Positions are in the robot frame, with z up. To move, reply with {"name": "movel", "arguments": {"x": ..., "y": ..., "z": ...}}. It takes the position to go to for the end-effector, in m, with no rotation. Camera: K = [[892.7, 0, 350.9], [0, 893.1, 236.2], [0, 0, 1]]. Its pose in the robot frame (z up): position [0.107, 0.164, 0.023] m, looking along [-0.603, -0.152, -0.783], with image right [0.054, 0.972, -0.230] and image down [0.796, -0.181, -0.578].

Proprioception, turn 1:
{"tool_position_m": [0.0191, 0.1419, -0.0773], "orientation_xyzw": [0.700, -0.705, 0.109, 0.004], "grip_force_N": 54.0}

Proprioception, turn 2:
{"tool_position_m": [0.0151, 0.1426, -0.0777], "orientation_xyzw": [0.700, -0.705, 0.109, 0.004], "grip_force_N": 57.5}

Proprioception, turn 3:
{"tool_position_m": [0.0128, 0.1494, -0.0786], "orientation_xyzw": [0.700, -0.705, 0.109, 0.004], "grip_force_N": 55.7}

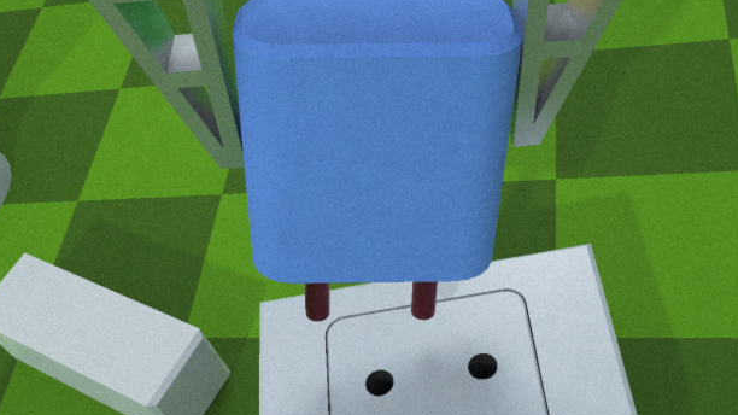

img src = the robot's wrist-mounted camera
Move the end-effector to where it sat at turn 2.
{"name": "movel", "arguments": {"x": 0.0151, "y": 0.1426, "z": -0.0777}}
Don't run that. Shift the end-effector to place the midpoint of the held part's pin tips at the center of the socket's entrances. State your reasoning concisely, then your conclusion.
Now at [0.0128, 0.1494, -0.0786]
Move by [0.0090, 0.0086, -0.0093]
x: 0.0128 + 0.0090 = 0.0218
y: 0.1494 + 0.0086 = 0.1580
z: -0.0786 - 0.0093 = -0.0879
So: {"name": "movel", "arguments": {"x": 0.0218, "y": 0.1580, "z": -0.0879}}
